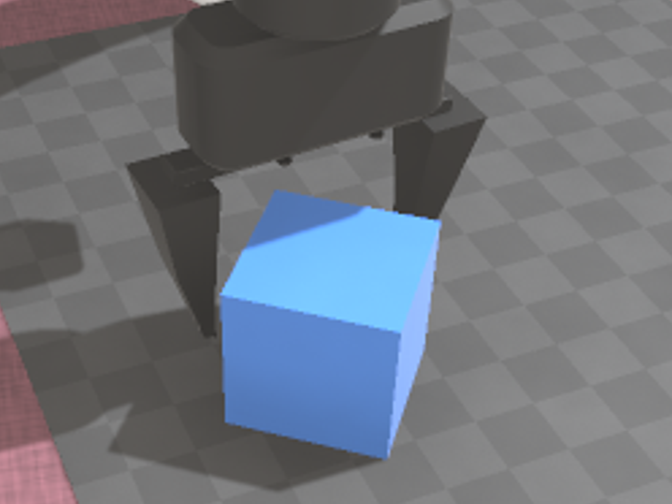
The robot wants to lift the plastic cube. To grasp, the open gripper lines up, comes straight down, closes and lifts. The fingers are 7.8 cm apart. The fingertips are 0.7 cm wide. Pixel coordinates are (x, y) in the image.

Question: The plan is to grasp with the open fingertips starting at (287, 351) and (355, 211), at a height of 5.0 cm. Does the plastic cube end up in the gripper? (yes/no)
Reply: yes
